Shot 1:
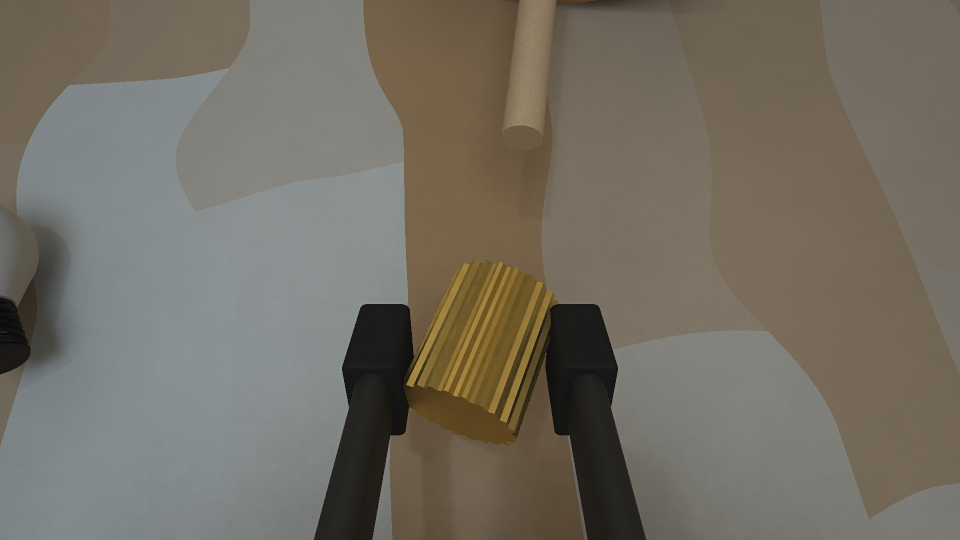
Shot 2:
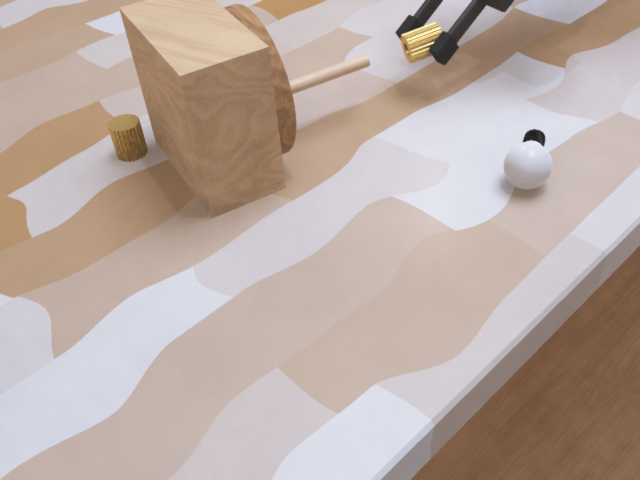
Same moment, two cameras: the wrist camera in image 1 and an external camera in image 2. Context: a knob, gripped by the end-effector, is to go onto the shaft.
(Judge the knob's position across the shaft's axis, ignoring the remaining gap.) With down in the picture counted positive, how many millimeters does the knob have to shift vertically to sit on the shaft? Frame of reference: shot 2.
-1.7 mm
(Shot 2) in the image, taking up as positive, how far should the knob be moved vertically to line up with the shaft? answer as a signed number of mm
+1.7 mm
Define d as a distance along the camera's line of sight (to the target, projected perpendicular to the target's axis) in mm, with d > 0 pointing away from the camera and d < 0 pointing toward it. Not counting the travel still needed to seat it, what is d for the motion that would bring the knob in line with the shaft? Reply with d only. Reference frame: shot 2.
-1.5
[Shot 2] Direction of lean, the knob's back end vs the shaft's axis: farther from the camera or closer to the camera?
closer
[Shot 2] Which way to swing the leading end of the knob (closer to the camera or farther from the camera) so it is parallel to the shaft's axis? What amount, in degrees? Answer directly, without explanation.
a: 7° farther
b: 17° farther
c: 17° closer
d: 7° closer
c
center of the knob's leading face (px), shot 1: [505, 295]
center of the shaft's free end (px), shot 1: [522, 138]
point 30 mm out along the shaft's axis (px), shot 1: [504, 290]
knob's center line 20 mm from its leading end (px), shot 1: [461, 403]
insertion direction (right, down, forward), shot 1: [0.12, -0.92, 0.37]
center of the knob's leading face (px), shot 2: [406, 49]
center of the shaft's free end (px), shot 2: [366, 60]
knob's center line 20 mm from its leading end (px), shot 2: [436, 38]
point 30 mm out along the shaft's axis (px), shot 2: [406, 46]
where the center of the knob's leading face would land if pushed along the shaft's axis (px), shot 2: [366, 63]
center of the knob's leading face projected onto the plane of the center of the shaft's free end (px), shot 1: [522, 145]
